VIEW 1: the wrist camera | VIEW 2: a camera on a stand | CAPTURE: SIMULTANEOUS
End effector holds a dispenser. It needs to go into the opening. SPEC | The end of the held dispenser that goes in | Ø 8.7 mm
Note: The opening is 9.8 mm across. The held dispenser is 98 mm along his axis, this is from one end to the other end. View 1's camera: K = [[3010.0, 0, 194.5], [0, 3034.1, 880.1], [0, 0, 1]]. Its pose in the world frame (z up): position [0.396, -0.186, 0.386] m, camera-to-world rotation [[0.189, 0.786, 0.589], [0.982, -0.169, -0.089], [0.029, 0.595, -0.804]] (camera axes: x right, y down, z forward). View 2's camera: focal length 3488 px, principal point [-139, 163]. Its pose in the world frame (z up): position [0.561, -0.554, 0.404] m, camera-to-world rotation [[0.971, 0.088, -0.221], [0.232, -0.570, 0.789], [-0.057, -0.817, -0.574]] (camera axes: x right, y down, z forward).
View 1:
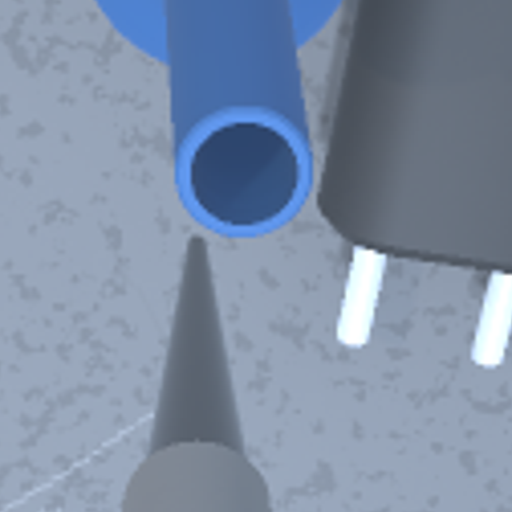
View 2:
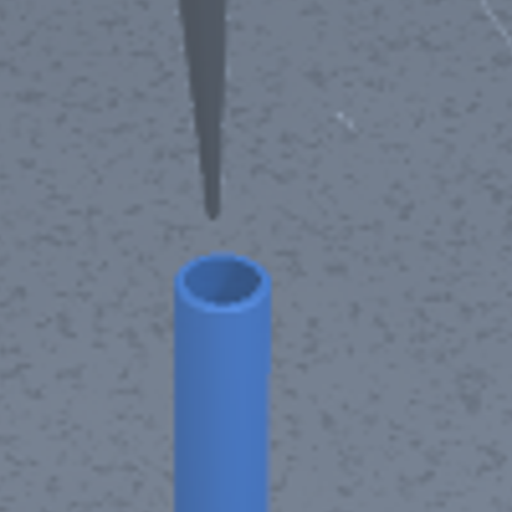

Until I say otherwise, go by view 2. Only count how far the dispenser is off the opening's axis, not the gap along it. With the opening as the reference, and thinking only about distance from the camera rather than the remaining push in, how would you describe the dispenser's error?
Closer to the camera than the target
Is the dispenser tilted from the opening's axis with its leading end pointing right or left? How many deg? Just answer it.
Right, 2 degrees
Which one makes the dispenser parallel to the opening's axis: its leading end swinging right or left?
Left
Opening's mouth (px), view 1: [244, 174]
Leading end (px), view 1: [196, 244]
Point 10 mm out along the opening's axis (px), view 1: [249, 221]
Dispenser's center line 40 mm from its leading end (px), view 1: [196, 457]
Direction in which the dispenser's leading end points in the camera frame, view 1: [0.00, -0.57, 0.82]
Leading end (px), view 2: [212, 214]
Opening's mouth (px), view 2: [222, 280]
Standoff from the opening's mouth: 13.8 mm
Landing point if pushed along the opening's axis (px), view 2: [212, 302]
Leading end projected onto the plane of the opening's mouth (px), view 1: [192, 179]
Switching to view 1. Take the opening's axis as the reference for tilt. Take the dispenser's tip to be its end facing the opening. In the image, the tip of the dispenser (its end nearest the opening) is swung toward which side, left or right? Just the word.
right
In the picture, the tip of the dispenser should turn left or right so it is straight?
left
